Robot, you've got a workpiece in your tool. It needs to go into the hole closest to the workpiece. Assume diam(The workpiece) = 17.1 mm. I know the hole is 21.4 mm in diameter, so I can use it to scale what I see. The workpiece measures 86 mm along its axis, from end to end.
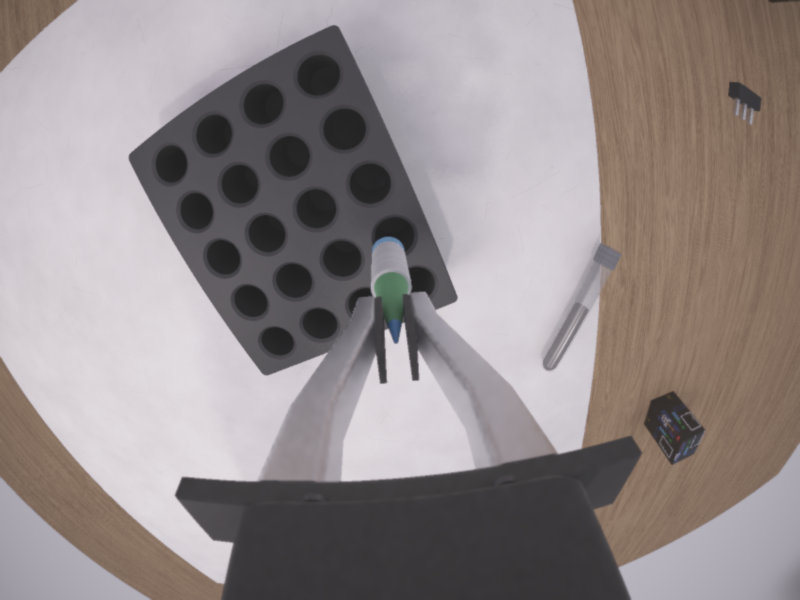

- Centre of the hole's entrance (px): (394, 237)
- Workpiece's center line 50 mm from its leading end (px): (391, 293)
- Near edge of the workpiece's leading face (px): (386, 238)
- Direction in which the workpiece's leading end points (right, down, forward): [-0.06, -0.46, 0.89]
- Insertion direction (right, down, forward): [-0.06, -0.46, 0.89]
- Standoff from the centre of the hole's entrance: 1.7 mm
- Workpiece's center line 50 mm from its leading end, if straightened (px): (391, 293)
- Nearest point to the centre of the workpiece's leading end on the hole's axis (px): (394, 238)
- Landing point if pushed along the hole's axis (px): (388, 250)

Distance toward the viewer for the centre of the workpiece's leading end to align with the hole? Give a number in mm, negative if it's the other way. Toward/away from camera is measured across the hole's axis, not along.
7.0

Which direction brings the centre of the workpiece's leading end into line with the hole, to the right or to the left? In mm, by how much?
Right, 4.4 mm

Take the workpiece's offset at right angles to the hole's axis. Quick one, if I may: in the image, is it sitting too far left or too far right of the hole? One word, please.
left

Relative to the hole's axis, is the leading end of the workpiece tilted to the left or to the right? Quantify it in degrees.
0°

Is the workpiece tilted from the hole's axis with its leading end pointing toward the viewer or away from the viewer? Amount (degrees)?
0°
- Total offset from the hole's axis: 8.3 mm
